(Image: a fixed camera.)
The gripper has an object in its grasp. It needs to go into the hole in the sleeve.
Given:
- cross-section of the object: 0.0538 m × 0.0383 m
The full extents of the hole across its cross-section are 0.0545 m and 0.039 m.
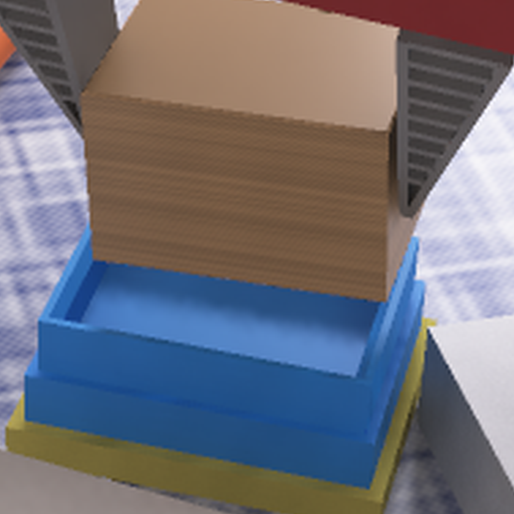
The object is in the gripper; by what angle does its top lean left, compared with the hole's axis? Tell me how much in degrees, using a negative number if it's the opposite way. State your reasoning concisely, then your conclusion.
Leading end at [266, 222]
30 mm back along its center line: [263, 82]
If it were straight, that would be at [275, 84]
The difference has a component of 12.3 px left
At about 5.71 px/mm, that's 12.3 / 5.71 = 2.2 mm
Its top leans asin(2.2 / 30) = 4° that way, so its leading end points right
Answer: +4
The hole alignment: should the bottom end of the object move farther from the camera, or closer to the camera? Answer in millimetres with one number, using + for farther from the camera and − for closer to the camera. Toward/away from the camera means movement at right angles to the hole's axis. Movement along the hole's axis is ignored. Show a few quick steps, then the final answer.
Leading end at [266, 222], hole at [234, 277]
Gap along the axis ≈ 13.7 mm
Pushed straight in, it lands at [262, 281]
Its miss has a component of 1.9 px closer to the camera
Scale that way ≈ 3.28 px/mm
Offset = 1.9 / 3.28 = 0.6 mm
Answer: +0.6
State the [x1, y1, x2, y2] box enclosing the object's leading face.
[96, 148, 429, 302]
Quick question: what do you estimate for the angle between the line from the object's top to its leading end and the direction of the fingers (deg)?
30°
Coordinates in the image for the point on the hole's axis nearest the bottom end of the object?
[237, 218]
